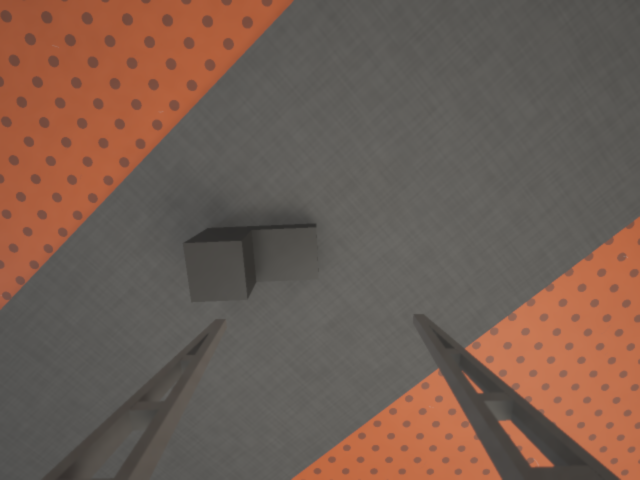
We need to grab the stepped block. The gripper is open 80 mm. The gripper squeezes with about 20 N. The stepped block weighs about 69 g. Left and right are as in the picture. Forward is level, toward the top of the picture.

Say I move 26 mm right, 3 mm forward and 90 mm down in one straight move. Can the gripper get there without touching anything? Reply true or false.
false

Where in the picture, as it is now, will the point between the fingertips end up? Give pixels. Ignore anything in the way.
(355, 255)

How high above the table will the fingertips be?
8 mm

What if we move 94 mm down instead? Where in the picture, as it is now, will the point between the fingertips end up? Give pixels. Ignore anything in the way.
(318, 257)

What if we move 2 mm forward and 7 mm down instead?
(319, 309)

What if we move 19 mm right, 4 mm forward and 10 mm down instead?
(361, 302)

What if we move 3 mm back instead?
(319, 327)
